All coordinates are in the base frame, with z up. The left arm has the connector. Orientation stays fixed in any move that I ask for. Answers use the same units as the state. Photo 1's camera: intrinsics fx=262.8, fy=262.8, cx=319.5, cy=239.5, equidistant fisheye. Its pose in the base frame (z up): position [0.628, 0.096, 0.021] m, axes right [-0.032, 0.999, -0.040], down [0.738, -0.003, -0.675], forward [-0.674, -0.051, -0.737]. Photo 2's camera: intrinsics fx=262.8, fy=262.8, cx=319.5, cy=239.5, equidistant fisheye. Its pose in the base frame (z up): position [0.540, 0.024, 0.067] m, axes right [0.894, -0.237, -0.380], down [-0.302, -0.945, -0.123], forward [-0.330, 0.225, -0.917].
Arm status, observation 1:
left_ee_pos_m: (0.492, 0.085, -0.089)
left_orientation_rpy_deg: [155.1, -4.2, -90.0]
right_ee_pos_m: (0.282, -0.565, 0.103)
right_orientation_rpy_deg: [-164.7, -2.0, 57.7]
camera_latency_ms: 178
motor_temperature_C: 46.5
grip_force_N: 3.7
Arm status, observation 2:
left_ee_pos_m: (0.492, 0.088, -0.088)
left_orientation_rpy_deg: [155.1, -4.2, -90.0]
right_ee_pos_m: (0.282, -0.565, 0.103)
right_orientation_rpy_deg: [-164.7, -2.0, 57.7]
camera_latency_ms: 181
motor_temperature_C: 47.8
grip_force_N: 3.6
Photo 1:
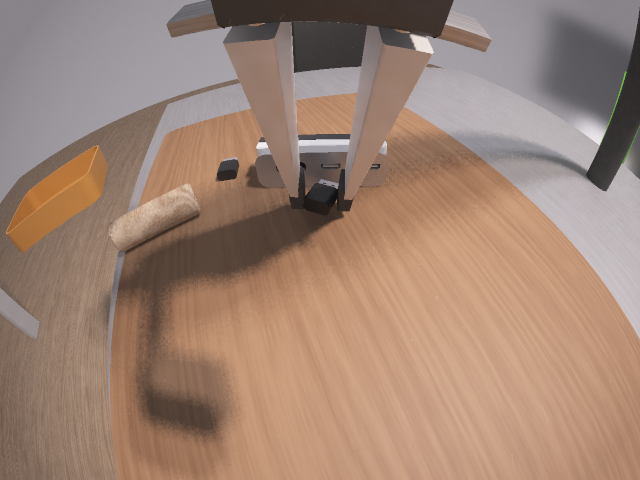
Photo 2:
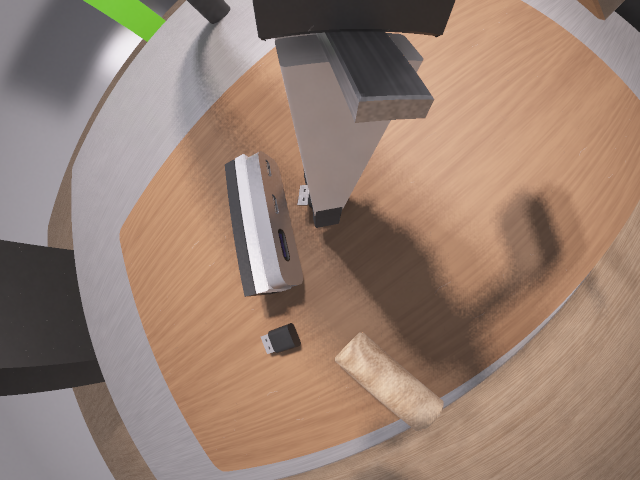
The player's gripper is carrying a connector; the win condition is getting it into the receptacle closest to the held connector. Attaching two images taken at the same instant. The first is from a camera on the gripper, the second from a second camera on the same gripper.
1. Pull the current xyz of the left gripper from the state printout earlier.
(0.492, 0.088, -0.088)

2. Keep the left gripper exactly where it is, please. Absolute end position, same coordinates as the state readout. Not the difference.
(0.492, 0.088, -0.088)
